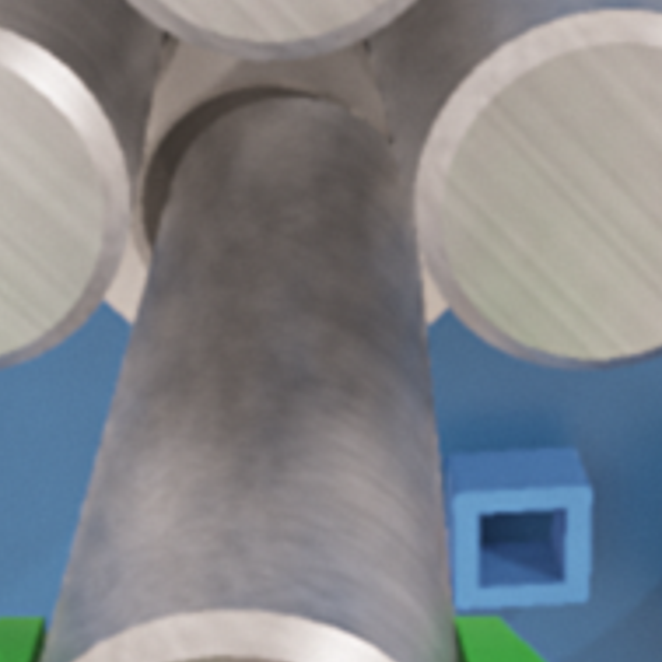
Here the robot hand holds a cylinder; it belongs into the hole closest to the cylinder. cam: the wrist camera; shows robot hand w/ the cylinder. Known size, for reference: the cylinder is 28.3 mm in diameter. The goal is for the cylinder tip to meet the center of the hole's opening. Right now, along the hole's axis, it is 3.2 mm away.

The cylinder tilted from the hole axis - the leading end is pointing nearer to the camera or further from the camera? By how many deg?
Nearer, 1°
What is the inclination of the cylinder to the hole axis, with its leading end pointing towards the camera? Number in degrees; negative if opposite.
+1
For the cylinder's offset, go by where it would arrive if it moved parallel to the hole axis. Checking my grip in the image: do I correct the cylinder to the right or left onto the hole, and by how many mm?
Left, 3.1 mm
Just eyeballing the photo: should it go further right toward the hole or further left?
It should go further left.
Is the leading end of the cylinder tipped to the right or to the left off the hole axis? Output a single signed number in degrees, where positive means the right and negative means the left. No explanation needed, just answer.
+3
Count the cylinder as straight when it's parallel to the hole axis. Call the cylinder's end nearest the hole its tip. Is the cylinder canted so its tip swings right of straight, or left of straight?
Right
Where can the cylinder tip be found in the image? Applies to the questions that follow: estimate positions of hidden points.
(292, 212)
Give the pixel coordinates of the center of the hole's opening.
(265, 211)
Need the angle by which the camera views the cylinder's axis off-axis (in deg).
21°
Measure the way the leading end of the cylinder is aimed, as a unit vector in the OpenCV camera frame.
[0.05, -0.46, 0.89]
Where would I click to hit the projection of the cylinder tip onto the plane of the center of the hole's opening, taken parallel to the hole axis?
(291, 202)
